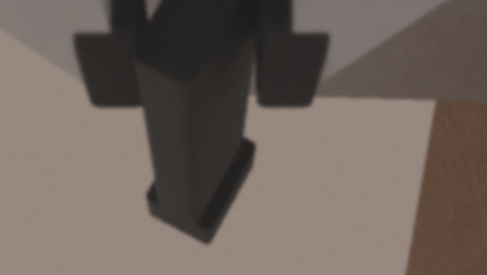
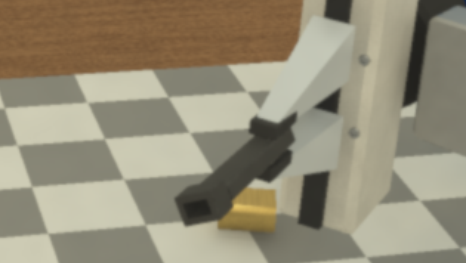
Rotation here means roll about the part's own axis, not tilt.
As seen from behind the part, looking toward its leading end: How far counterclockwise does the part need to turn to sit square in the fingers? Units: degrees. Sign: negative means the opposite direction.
28
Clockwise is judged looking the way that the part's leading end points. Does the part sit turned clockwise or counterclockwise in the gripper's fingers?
Clockwise
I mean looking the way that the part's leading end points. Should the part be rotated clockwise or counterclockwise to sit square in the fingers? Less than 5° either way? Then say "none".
Counterclockwise
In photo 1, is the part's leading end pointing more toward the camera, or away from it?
Away
